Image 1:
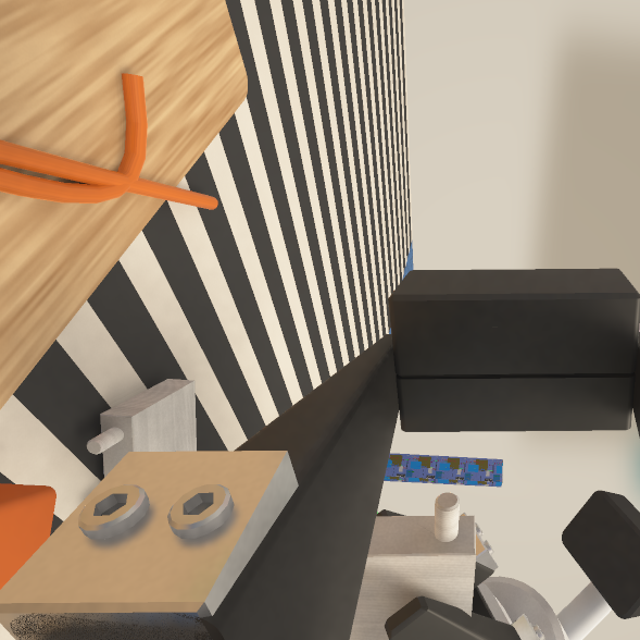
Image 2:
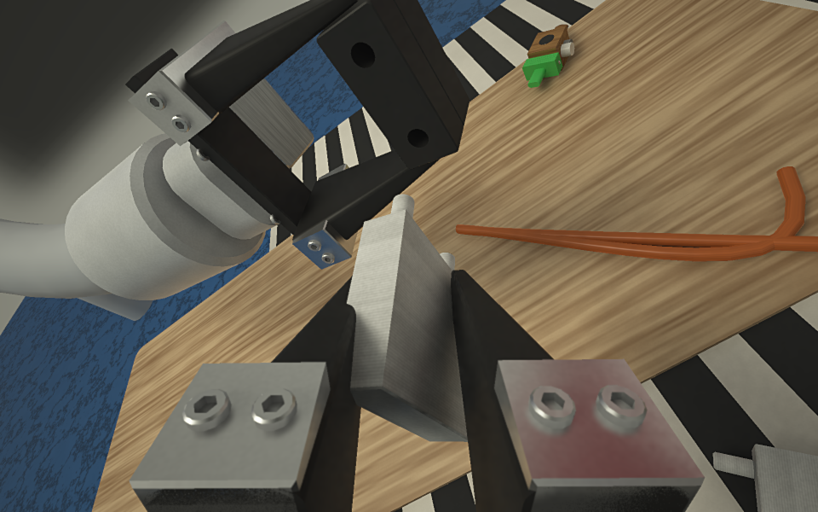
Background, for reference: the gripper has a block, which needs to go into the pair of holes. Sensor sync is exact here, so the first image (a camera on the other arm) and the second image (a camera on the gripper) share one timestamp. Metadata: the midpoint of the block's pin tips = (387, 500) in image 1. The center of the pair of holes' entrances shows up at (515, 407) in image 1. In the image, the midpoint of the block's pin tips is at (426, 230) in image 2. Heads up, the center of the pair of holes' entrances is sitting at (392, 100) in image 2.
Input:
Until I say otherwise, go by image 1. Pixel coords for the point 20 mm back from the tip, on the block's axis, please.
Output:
(389, 558)
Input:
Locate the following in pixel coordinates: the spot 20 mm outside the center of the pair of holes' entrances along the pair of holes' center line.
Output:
(516, 480)
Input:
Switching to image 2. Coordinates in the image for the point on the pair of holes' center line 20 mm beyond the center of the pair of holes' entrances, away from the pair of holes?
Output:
(373, 141)
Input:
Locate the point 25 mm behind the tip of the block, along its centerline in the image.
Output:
(420, 304)
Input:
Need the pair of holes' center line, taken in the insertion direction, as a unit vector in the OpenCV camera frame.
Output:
[0.23, -0.77, 0.59]
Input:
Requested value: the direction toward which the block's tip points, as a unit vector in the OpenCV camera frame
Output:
[0.10, -0.81, 0.58]
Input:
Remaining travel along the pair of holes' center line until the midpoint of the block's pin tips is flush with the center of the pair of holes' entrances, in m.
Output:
0.0242 m
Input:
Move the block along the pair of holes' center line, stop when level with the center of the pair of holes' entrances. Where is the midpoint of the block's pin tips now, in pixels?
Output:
(440, 178)
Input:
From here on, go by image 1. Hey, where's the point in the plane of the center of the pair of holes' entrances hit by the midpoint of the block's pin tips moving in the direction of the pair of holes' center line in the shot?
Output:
(377, 411)
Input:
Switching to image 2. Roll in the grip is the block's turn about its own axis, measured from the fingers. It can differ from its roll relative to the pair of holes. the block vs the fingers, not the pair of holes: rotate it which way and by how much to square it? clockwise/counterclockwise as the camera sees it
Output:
clockwise, 27.6°
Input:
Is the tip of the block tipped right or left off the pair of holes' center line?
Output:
left
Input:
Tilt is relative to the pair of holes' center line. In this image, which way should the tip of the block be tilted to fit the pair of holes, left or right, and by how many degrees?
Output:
Right, 7.4 degrees
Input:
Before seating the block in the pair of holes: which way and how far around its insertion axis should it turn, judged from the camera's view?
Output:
counterclockwise 5.2°
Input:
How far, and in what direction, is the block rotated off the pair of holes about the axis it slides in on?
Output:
5.2 degrees clockwise
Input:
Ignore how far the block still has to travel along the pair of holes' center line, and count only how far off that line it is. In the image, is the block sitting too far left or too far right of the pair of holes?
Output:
Right
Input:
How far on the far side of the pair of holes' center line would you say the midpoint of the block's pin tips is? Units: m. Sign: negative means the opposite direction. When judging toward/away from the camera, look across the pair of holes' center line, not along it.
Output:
0.0218
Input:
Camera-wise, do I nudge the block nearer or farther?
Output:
nearer
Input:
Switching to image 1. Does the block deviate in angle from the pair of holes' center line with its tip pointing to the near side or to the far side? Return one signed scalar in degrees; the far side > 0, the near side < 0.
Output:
-5.8
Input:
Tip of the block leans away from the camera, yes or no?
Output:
No
